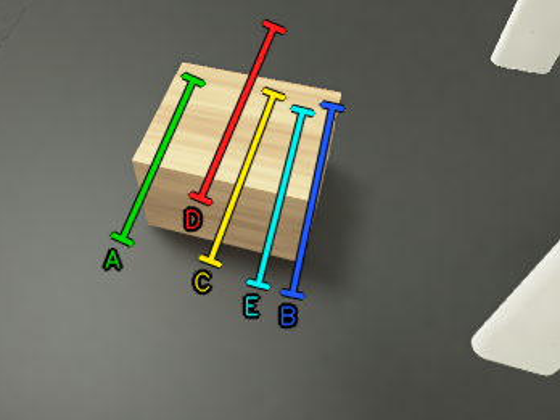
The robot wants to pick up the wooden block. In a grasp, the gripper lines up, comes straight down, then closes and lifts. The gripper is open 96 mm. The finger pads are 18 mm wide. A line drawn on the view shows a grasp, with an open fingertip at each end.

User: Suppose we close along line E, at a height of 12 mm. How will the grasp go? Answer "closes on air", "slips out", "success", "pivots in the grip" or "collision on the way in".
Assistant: success
